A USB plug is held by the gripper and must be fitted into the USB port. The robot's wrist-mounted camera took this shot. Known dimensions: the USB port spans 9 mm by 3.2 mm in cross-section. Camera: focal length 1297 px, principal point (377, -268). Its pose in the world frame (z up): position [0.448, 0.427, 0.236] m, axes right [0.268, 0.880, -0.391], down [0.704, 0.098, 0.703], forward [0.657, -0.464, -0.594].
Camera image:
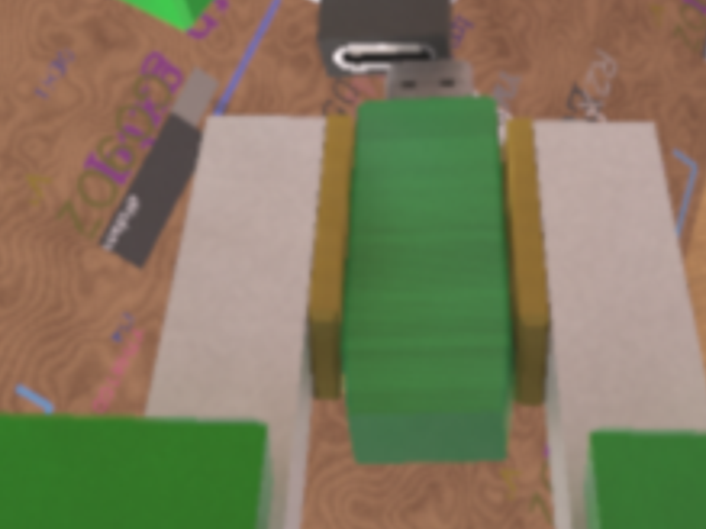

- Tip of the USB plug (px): (429, 69)
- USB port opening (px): (385, 56)
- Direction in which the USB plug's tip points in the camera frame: [0.04, -0.47, 0.88]
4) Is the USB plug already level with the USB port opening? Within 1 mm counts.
Yes
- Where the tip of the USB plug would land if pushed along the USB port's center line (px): (429, 64)
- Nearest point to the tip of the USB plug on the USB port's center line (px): (385, 60)
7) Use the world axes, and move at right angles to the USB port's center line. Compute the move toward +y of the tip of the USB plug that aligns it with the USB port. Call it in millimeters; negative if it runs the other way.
-3.5
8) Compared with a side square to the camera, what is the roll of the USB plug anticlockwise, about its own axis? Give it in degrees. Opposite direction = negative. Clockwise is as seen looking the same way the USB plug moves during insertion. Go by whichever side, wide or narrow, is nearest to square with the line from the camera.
5
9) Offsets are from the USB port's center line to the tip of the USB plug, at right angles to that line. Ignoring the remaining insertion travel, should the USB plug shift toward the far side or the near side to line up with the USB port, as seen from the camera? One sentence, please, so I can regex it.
It should shift toward the near side.
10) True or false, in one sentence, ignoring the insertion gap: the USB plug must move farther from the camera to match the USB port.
False, it must not move farther from the camera.
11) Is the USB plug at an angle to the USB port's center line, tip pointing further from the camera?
Yes
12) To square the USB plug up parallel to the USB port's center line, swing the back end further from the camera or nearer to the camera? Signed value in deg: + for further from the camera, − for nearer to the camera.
16
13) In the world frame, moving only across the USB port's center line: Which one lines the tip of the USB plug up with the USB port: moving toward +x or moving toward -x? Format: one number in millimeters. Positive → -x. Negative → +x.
2.3
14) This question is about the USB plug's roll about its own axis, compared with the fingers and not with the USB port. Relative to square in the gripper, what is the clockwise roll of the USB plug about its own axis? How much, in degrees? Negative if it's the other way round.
-5
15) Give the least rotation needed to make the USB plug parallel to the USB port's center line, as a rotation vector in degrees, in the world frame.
[4, 14, -6]
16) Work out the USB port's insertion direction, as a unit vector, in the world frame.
[0.00, -0.37, -0.93]
